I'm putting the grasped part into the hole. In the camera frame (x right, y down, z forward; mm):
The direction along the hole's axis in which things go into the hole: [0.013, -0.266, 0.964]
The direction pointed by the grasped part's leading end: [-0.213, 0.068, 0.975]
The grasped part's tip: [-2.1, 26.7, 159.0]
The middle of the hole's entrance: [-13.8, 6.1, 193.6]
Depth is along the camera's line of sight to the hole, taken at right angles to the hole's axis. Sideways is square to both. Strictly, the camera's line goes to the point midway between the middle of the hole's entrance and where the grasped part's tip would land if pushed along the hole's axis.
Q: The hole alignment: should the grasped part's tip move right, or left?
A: left

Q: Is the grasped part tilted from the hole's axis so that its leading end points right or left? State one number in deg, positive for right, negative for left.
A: -10

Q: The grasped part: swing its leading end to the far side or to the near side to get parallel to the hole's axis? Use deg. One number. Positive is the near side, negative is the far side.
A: 21

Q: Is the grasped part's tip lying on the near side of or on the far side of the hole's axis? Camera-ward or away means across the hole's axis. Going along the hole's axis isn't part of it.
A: far side
